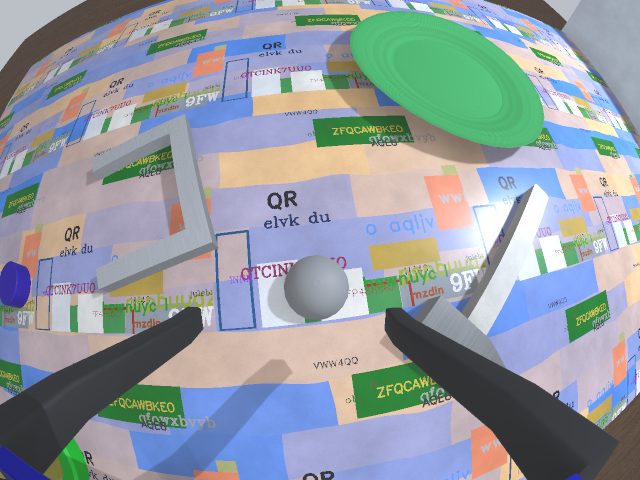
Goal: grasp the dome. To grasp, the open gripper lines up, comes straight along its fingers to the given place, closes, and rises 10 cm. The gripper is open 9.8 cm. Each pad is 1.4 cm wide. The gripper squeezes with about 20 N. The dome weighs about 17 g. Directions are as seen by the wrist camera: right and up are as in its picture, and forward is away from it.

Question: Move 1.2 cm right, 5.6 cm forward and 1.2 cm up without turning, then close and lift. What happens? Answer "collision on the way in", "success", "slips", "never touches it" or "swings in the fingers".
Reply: success

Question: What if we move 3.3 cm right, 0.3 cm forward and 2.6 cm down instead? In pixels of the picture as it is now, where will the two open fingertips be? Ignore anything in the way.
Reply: (263, 365) and (435, 357)

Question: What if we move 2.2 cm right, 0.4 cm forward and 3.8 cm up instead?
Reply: (240, 248) and (423, 247)

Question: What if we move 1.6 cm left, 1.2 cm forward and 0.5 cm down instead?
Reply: (187, 319) and (353, 323)

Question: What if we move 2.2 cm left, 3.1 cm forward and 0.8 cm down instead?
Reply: (191, 316) and (339, 319)
